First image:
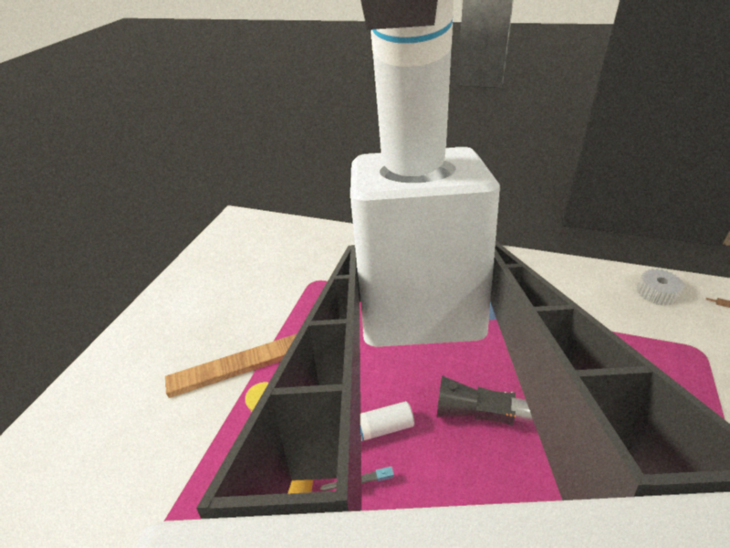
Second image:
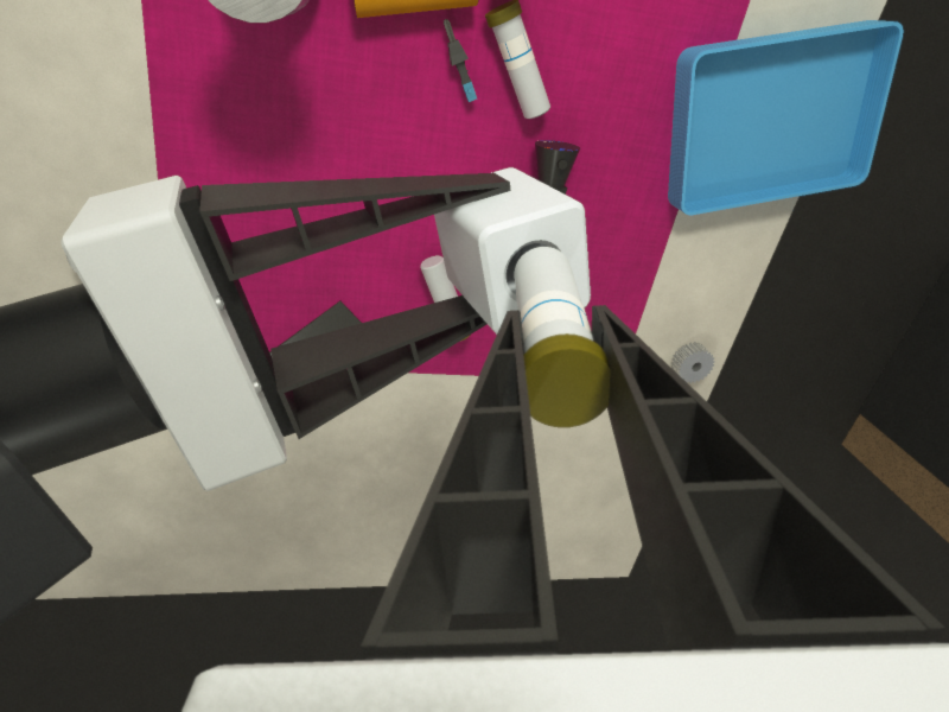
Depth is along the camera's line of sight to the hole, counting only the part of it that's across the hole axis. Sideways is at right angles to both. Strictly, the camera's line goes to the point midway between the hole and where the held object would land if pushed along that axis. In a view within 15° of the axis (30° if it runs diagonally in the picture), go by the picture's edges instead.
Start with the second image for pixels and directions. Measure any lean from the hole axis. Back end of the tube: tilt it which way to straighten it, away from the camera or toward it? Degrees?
Away from the camera, 15°
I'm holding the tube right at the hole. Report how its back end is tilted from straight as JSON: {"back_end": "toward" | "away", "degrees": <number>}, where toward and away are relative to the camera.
{"back_end": "toward", "degrees": 15}
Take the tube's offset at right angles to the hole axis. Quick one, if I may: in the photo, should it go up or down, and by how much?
Down, 1.8 mm
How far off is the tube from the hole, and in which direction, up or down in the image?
1.8 mm up
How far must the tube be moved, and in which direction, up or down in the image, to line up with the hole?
1.8 mm down
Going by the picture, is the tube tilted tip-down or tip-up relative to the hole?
tip-up
